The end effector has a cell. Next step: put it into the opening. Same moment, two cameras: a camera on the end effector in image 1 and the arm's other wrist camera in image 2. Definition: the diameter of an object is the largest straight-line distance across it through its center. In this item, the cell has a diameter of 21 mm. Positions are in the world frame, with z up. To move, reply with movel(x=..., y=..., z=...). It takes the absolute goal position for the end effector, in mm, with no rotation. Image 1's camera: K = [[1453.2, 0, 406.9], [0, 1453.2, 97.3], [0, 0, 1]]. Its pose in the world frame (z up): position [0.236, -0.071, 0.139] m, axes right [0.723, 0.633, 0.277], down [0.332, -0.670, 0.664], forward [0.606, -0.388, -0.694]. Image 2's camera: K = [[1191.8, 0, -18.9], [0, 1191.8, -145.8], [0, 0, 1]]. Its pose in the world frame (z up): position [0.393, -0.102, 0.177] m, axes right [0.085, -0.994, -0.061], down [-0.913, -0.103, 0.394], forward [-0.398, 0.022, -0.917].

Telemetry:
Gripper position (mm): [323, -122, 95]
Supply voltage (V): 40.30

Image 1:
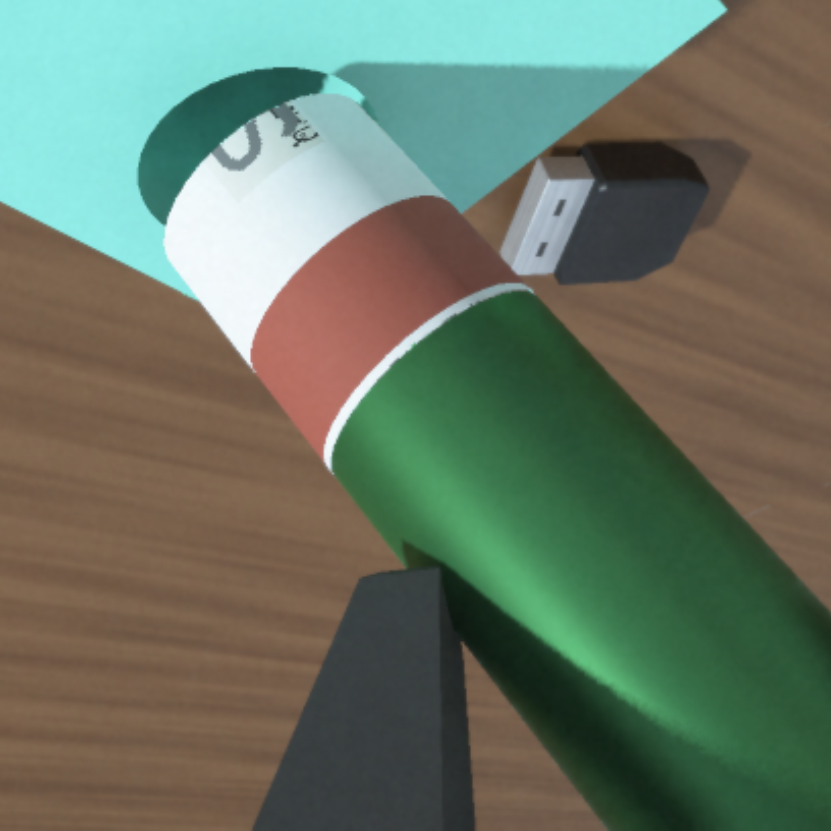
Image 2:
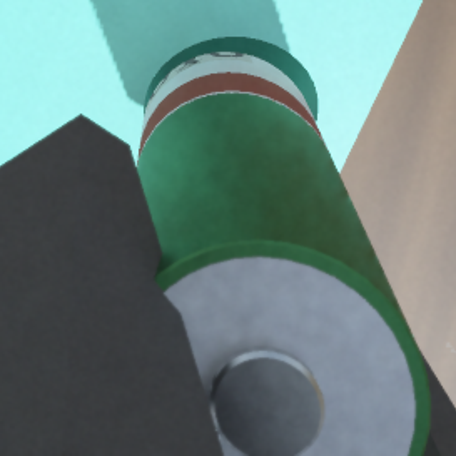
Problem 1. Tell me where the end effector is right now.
[323, -122, 95]
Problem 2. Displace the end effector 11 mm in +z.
movel(x=323, y=-122, z=106)
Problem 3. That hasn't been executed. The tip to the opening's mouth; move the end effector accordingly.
movel(x=324, y=-123, z=91)
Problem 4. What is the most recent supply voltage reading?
40.30 V
